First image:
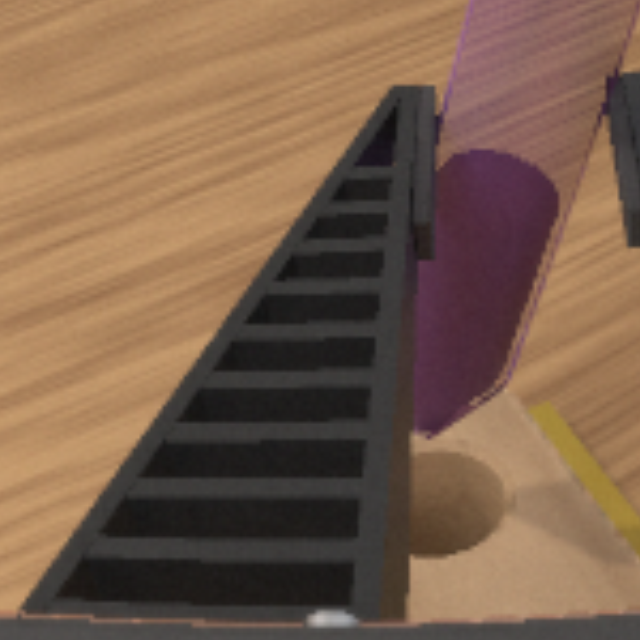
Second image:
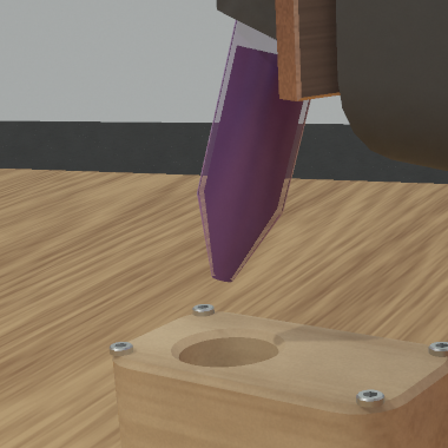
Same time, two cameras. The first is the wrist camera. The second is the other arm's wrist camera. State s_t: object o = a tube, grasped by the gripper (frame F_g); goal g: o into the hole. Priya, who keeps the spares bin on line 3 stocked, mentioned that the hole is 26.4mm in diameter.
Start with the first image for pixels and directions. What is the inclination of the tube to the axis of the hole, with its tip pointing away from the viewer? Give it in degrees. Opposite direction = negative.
7
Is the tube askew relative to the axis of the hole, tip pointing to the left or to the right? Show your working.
Tip at [425, 426]
50 mm back along its center line: [487, 227]
If it were straight, that would be at [395, 205]
The difference has a component of 87.3 px to the right
At about 6.54 px/mm, that's 87.3 / 6.54 = 13.3 mm
Its rear end leans asin(13.3 / 50) = 15° that way, so its tip points to the left
So: Left
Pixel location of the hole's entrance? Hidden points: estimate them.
[434, 495]
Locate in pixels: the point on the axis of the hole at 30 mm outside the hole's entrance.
[418, 384]
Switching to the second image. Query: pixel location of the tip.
[222, 278]
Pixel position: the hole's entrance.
[228, 346]
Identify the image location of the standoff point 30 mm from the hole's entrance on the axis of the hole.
[221, 235]
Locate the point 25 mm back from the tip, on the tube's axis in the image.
[244, 184]
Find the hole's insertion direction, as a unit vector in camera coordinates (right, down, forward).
[0.07, 0.94, 0.34]
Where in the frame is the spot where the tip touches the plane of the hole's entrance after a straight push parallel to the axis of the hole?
[226, 345]
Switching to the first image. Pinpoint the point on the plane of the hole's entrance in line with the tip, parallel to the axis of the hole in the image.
[434, 491]
